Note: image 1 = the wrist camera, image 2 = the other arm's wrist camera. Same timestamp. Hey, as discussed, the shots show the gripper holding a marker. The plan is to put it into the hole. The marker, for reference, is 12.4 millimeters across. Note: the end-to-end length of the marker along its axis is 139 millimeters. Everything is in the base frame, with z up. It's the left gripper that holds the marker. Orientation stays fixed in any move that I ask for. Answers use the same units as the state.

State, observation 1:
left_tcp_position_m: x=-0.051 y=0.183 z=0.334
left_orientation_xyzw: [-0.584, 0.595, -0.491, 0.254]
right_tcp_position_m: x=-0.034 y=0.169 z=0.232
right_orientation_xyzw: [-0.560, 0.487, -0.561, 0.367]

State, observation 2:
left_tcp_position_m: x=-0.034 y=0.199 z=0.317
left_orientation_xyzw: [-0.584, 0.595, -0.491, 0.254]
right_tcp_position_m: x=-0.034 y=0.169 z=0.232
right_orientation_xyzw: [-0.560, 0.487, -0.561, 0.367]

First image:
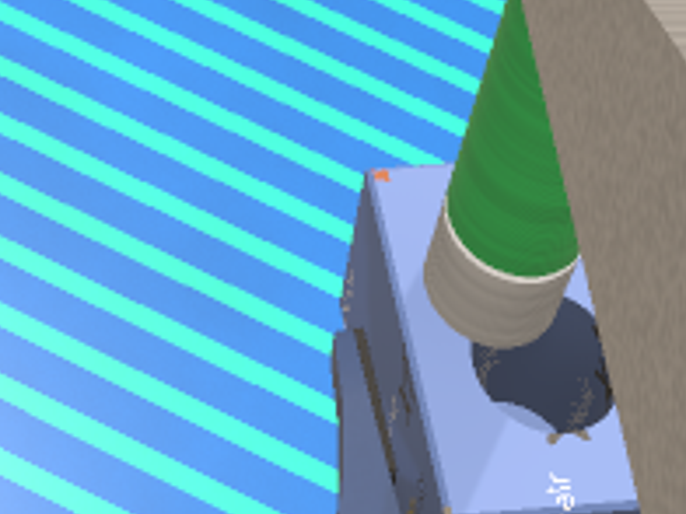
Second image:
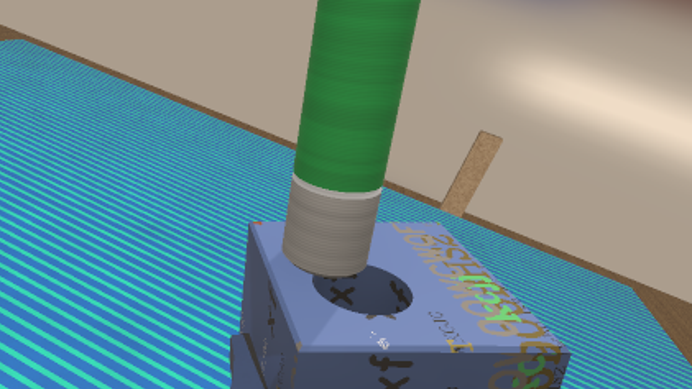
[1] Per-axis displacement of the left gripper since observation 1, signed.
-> x=0.017 y=0.016 z=-0.017
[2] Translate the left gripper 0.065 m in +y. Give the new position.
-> x=-0.034 y=0.264 z=0.317
